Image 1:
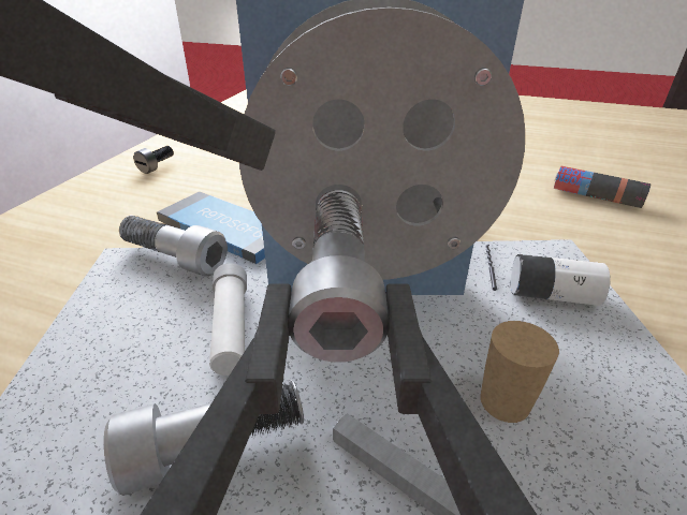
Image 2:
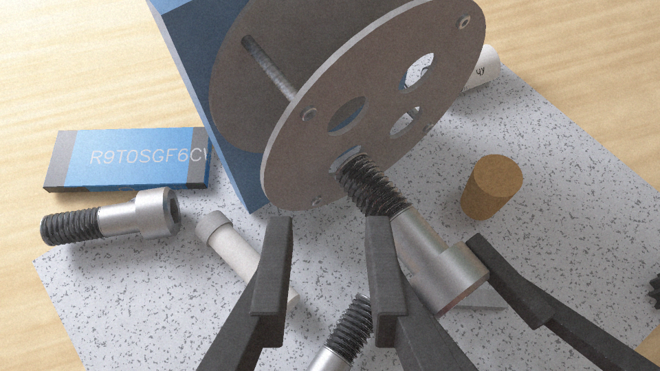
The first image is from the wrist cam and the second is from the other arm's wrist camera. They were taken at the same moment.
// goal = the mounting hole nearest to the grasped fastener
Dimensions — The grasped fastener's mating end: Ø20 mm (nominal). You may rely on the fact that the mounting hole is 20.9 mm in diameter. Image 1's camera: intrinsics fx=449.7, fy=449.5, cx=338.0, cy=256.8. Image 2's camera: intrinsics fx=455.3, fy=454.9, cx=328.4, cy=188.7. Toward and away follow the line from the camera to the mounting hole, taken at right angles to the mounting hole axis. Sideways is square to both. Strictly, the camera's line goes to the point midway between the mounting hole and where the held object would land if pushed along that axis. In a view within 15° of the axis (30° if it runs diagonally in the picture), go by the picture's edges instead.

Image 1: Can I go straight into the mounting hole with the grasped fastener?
Yes. It's lined up and straight, so slide it straight in.
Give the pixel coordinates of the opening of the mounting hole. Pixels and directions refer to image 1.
(338, 205)
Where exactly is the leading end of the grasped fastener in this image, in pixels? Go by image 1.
(338, 208)
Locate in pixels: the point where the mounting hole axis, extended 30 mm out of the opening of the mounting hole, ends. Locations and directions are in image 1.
(338, 242)
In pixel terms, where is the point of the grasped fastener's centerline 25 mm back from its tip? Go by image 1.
(338, 239)
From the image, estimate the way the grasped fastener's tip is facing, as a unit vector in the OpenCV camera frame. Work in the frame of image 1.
[0.00, -0.57, 0.82]
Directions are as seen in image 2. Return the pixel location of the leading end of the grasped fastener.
(350, 165)
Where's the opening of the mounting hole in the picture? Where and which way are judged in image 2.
(346, 161)
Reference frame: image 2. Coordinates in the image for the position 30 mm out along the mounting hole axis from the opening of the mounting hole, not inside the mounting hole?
(386, 209)
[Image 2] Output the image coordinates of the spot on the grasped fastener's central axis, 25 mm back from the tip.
(383, 205)
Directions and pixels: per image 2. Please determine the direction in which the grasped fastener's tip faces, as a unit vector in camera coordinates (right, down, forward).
[-0.58, -0.73, 0.36]
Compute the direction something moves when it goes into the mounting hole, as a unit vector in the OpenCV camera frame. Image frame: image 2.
[-0.58, -0.73, 0.36]
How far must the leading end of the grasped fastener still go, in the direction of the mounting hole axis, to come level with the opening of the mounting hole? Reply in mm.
3 mm
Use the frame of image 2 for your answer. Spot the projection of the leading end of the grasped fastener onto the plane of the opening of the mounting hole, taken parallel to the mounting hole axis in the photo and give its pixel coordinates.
(346, 161)
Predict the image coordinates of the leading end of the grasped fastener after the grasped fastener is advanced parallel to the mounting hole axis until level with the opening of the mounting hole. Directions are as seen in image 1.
(338, 205)
